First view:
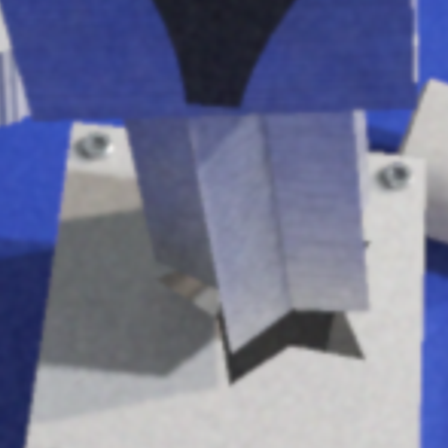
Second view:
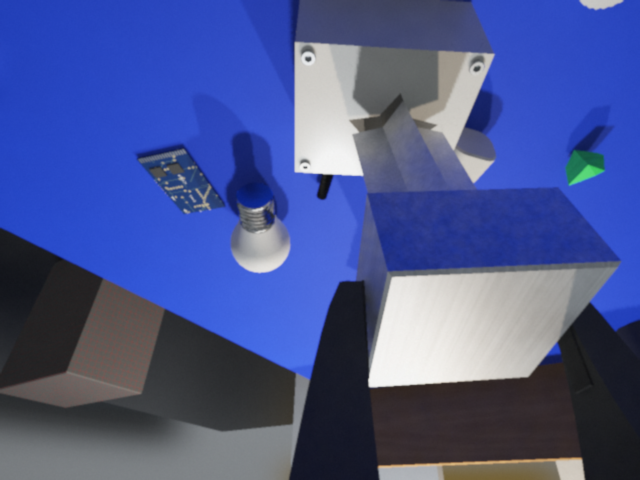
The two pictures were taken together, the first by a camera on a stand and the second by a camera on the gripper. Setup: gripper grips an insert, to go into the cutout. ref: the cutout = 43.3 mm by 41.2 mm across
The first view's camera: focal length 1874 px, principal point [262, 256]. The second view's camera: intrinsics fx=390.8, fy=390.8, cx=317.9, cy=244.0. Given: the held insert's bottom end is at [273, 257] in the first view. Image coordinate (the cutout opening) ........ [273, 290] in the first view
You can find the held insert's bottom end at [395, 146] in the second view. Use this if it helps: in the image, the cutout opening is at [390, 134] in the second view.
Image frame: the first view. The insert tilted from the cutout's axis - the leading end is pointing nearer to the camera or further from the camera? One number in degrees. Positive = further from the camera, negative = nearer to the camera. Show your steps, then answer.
Leading end at [273, 257]
30 mm back along its center line: [258, 155]
If it were straight, that would be at [288, 168]
The difference has a component of 10.2 px further from the camera
At about 4.74 px/mm, that's 10.2 / 4.74 = 2.2 mm
Its rear end leans asin(2.2 / 30) = 4° that way, so its leading end points nearer to the camera
Answer: -4

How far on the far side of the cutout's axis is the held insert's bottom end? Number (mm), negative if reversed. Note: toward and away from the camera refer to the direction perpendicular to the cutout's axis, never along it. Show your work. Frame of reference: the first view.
The first view: leading end at [273, 257], cutout at [273, 290]
The second view: leading end at [395, 146], cutout at [390, 134]
Let g be the gap along the axis, d the offset away from the first view's camera, and s the offset to the right in the first view
s ≈ -1.1 mm
In the first view it looks 6.1 mm out along the axis: 0.51 g + 0.86 d = 6.1
In the second view it looks 1.5 mm across the axis (right is positive): 0.93 d - 0.37 s = 1.5
Solving: g = 10.0 mm, d = 1.2 mm
Answer: 1.2

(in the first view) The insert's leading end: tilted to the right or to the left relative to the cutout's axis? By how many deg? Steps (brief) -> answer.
Leading end at [273, 257]
30 mm back along its center line: [258, 155]
If it were straight, that would be at [288, 168]
The difference has a component of 32.3 px to the left
At about 5.74 px/mm, that's 32.3 / 5.74 = 5.6 mm
Its rear end leans asin(5.6 / 30) = 11° that way, so its leading end points to the right
Answer: right, 11°

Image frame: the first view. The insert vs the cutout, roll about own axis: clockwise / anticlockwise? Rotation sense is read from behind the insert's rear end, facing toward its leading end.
anticlockwise
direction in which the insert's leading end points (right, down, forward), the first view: [0.09, 0.60, 0.80]
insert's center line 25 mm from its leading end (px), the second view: [407, 176]
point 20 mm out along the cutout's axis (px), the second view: [393, 162]
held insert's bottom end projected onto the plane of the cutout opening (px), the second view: [393, 132]
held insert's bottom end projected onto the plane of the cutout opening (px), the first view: [269, 284]
